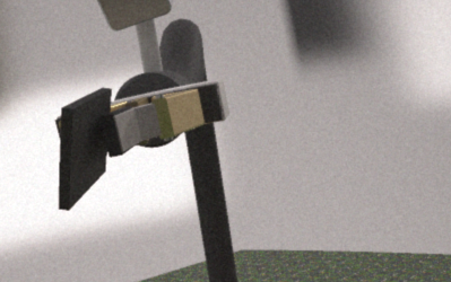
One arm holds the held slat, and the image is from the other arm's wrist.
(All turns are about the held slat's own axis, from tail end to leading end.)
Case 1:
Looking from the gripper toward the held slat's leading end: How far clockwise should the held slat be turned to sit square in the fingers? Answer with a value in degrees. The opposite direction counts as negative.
+20

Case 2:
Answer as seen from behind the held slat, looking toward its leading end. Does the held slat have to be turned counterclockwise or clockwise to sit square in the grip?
clockwise

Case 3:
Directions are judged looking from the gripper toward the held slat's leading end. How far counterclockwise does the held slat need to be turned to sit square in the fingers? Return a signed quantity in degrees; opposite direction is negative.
-20

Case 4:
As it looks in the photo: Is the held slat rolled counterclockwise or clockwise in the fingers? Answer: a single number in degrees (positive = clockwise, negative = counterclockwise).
+20
